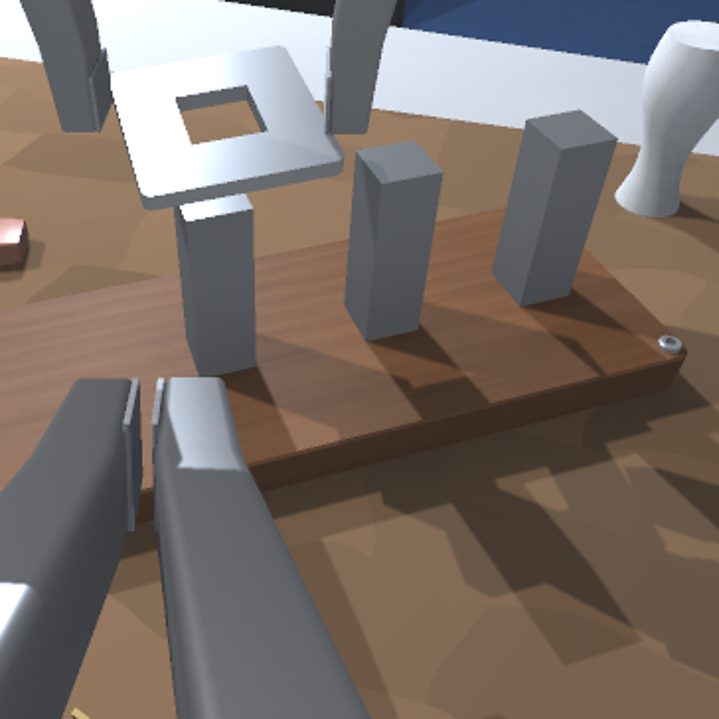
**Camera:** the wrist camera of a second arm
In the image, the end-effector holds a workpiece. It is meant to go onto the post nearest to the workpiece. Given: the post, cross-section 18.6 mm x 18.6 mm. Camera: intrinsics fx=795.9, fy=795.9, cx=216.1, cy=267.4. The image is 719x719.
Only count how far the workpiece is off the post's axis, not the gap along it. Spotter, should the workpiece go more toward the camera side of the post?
No

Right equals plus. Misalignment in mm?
3.4 mm

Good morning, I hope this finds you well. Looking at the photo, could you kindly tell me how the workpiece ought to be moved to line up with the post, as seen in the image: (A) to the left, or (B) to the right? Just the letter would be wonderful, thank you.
A

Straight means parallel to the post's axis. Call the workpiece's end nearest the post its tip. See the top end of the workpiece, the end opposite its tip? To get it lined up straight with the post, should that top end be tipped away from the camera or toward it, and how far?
Away from the camera, 10 degrees.

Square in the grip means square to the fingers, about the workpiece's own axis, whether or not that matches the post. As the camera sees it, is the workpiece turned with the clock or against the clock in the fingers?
against

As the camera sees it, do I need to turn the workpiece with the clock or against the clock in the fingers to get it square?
with

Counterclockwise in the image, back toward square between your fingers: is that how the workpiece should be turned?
No
